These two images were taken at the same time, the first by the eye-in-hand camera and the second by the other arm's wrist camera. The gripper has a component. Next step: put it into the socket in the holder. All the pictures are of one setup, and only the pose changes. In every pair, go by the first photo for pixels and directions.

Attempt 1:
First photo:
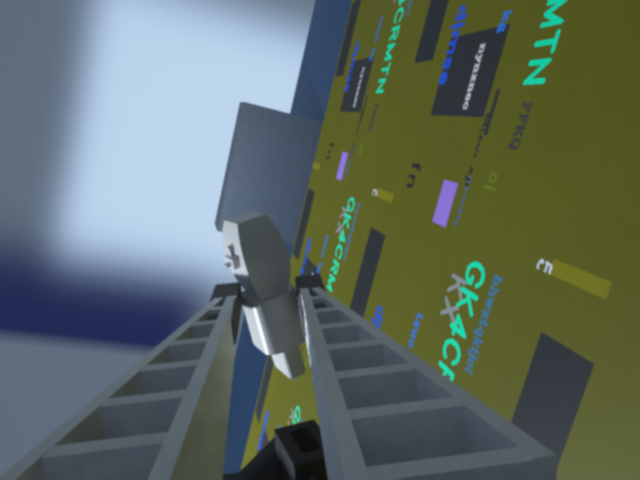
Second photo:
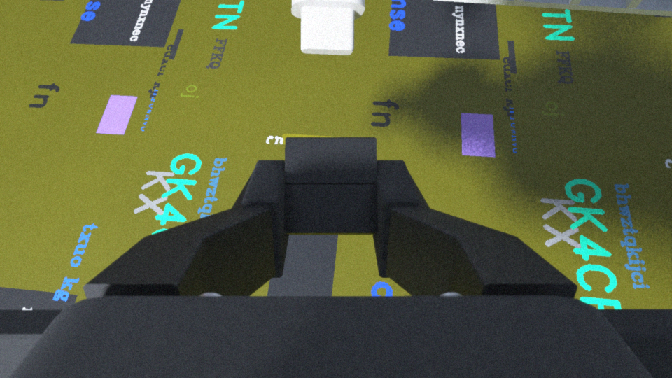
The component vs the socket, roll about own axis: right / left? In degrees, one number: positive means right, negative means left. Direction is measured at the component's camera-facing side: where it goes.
7
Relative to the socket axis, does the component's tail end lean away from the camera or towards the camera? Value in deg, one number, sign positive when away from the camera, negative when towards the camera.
-4
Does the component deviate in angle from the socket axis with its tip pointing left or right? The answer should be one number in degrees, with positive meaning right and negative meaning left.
11
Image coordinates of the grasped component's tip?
[290, 368]
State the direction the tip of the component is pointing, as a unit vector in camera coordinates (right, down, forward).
[0.25, 0.93, 0.25]

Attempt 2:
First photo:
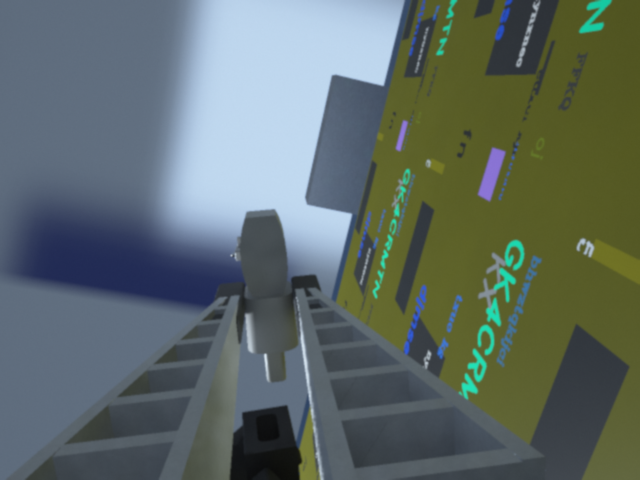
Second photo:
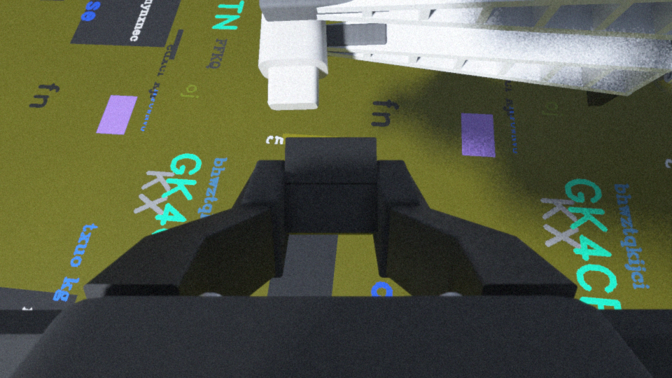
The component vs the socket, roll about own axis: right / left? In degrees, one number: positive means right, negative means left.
-5
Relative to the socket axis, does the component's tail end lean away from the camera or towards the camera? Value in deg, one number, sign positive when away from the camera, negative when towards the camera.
0
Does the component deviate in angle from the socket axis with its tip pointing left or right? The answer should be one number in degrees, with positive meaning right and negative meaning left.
0
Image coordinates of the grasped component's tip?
[276, 372]
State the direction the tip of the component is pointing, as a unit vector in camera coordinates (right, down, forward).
[0.08, 0.97, 0.21]
